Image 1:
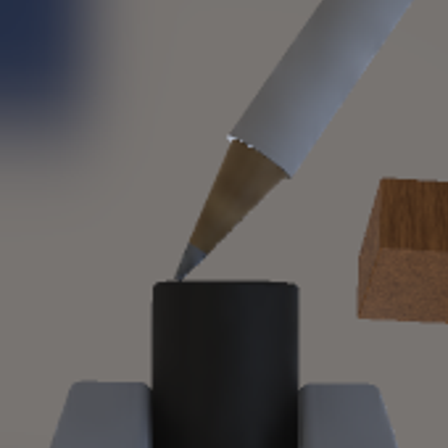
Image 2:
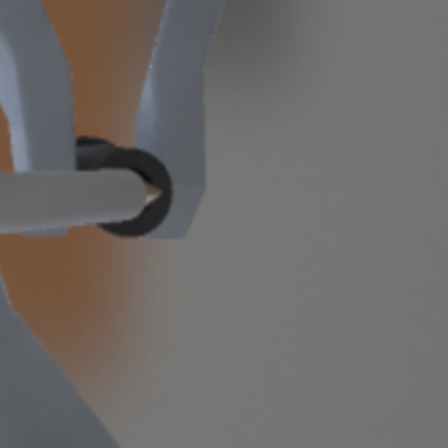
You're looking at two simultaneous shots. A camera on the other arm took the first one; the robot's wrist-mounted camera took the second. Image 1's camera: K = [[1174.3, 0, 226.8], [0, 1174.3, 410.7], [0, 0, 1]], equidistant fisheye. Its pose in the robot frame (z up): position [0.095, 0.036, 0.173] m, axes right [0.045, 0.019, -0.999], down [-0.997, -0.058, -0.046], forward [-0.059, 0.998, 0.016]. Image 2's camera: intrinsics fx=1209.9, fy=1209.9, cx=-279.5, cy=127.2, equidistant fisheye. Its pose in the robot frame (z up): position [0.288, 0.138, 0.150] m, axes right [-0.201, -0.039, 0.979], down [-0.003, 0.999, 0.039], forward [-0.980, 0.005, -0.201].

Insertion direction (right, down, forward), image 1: [-0.01, 1.00, 0.06]
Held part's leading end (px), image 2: [159, 192]
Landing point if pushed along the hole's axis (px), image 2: [159, 192]
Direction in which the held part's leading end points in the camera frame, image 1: [-0.56, 0.83, 0.06]
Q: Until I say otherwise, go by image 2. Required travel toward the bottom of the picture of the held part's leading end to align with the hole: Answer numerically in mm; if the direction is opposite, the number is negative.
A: 0.1
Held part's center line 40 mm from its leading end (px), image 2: [41, 200]
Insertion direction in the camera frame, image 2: [0.17, 0.00, 0.99]
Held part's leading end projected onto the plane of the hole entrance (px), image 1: [177, 283]
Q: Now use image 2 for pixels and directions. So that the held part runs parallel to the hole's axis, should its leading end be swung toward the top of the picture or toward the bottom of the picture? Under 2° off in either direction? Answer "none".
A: none
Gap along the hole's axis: 0.3 mm
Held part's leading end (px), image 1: [177, 279]
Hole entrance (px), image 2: [130, 193]
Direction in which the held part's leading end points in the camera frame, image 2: [0.68, 0.02, 0.73]
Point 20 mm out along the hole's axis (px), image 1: [228, 75]
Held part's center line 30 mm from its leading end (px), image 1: [351, 22]
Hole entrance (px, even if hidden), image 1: [226, 283]
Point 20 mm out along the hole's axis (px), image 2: [154, 200]
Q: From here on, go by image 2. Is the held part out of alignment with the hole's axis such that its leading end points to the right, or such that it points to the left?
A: Right
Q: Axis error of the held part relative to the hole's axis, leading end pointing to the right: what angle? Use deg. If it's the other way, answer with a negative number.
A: 33.2
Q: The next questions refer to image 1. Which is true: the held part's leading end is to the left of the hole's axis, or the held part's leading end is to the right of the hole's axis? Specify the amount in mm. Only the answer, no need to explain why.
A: Left, 4.6 mm
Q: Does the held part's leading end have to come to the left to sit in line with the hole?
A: No
